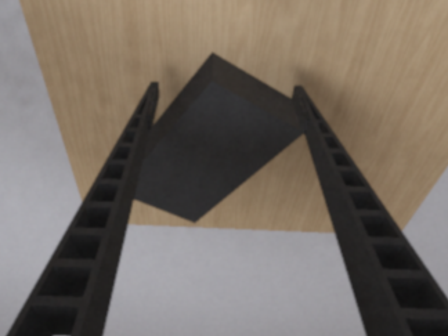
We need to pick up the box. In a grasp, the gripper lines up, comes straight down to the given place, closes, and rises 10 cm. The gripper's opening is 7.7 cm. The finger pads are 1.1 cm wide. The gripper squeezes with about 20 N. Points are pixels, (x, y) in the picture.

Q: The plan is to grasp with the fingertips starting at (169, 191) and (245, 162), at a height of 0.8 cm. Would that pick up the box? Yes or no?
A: No
